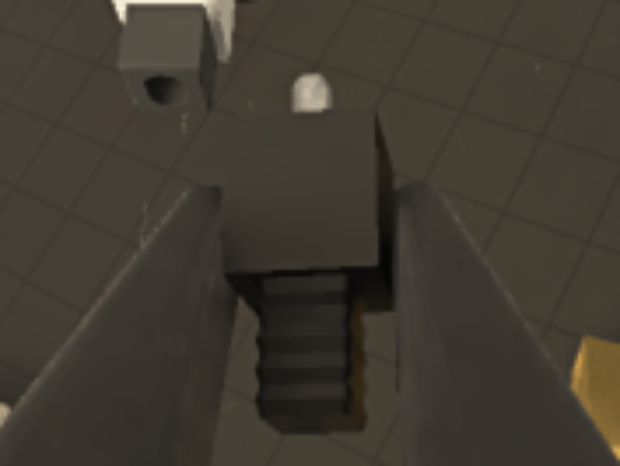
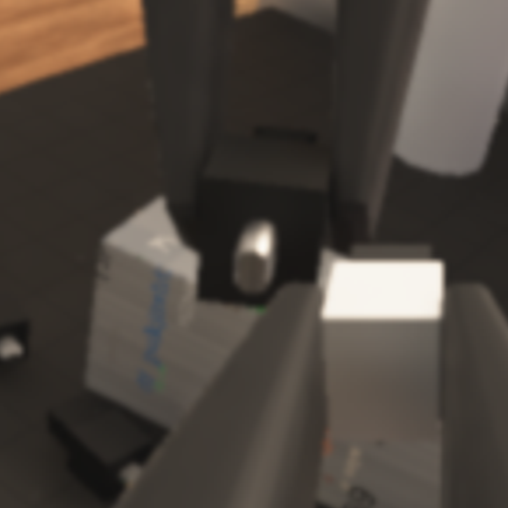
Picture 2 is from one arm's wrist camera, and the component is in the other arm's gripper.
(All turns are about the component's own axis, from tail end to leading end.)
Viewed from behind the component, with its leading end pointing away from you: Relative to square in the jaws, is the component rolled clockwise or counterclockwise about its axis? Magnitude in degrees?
7.7 degrees counterclockwise
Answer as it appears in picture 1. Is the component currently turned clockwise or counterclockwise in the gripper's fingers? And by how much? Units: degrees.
7.7 degrees counterclockwise
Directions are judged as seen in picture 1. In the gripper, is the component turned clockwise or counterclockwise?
Counterclockwise
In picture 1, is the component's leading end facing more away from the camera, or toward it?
Away
